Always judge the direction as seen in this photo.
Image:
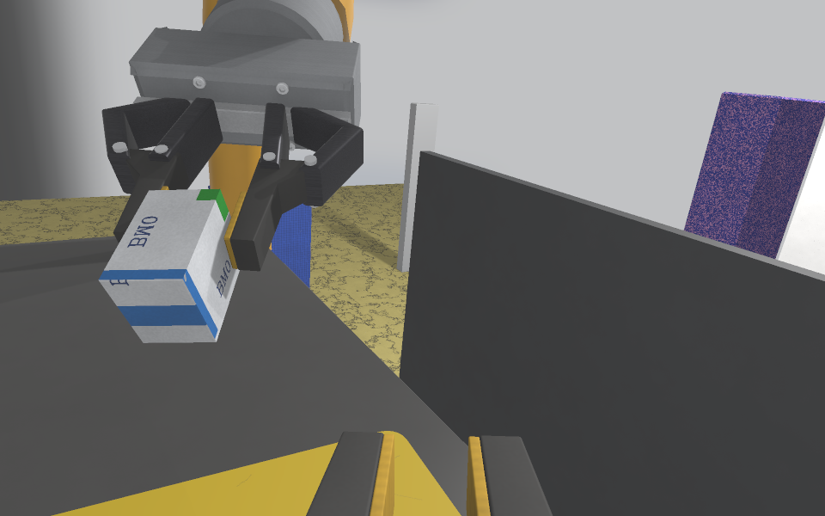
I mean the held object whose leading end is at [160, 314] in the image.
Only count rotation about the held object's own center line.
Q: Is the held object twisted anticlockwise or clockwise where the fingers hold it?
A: anticlockwise
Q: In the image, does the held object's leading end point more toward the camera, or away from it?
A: toward
